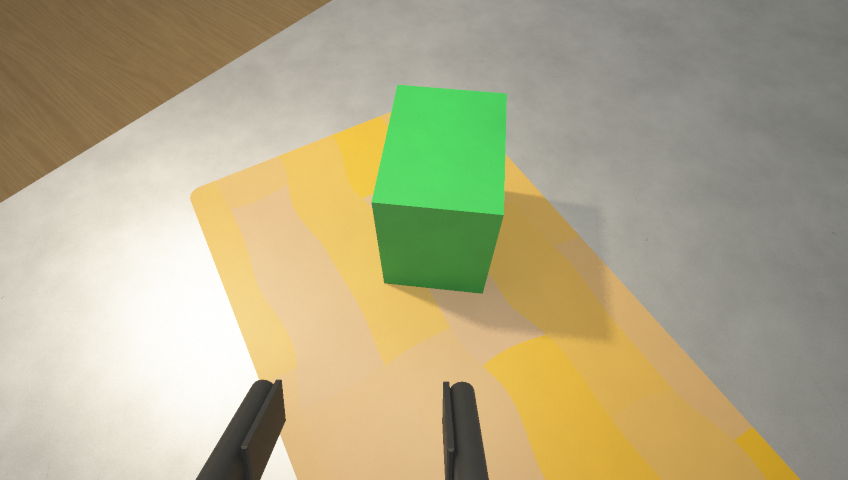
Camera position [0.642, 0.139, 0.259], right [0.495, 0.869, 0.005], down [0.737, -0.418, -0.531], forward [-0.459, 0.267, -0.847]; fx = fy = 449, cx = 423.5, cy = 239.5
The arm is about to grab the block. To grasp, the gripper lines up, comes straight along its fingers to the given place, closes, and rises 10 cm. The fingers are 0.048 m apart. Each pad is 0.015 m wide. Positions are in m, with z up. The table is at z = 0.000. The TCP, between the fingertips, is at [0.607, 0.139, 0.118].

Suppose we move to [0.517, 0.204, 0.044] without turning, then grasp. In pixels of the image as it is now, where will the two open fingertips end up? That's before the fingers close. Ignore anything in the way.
[370, 230] and [454, 230]

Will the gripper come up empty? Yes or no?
Yes

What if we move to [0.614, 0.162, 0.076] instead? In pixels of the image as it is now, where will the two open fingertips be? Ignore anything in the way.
[375, 410] and [499, 411]

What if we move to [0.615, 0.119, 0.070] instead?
[274, 477] and [403, 478]

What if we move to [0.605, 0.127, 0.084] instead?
[275, 431] and [408, 433]

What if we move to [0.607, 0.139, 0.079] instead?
[311, 423] and [438, 424]

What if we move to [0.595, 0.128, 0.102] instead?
[254, 395] and [395, 396]

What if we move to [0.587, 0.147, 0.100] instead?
[299, 348] and [432, 349]

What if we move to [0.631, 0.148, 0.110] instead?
[350, 461] and [511, 463]

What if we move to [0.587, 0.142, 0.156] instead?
[230, 287] and [419, 289]
